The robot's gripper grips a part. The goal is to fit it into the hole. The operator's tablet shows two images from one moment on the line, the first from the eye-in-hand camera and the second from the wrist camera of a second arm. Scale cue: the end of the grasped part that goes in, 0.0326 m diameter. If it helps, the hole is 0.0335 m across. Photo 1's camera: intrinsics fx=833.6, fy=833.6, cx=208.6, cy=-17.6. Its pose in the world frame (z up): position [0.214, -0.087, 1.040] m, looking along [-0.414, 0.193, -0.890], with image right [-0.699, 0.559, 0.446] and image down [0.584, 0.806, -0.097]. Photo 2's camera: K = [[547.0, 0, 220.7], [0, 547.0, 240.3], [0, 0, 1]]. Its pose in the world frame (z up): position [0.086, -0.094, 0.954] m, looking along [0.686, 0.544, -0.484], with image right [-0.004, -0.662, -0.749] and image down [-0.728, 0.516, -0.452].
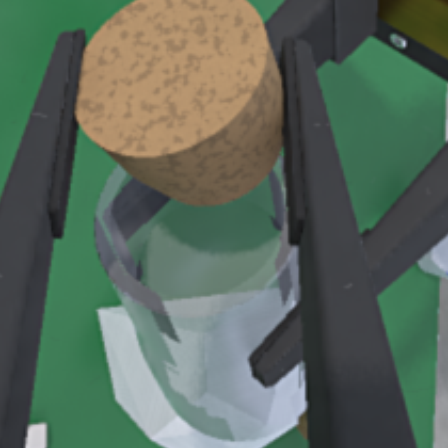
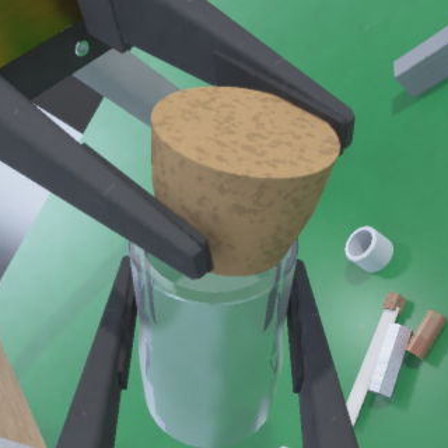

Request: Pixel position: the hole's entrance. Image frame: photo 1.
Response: [196, 210]

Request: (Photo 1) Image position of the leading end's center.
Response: [215, 139]

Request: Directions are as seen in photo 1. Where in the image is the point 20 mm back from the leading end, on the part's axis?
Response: [177, 79]

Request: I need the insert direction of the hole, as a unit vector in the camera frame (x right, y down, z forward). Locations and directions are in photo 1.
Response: [0.14, 0.68, 0.72]

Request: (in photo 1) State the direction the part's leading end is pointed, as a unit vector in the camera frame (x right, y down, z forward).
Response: [0.33, 0.64, 0.70]

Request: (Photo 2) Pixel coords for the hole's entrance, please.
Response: [213, 236]

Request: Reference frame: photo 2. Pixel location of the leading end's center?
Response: [225, 233]

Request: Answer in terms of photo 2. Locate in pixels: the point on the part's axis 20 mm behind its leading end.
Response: [242, 149]

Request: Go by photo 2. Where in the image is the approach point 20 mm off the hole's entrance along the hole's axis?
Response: [215, 169]

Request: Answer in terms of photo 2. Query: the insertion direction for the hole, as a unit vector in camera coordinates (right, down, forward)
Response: [-0.03, 0.69, 0.73]

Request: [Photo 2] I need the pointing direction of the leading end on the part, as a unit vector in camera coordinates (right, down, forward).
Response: [-0.15, 0.78, 0.61]

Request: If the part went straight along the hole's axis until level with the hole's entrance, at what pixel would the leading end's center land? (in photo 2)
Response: [223, 267]

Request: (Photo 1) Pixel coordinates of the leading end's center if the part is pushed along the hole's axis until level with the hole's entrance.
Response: [223, 169]

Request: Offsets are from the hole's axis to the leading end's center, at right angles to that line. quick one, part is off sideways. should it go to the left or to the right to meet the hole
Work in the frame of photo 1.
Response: to the left

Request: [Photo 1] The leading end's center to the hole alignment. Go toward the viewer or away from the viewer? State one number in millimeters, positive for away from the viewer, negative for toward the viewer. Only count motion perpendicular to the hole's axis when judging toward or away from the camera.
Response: -6.9

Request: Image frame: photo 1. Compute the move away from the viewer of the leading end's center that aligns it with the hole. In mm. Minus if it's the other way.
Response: -6.9

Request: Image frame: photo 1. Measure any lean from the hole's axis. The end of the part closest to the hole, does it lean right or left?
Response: It leans right.

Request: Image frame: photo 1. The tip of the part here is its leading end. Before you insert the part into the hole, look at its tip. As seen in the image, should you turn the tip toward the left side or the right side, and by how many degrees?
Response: The left side, 11 degrees

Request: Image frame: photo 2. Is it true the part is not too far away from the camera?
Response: Yes

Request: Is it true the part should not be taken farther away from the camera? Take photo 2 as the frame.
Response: No
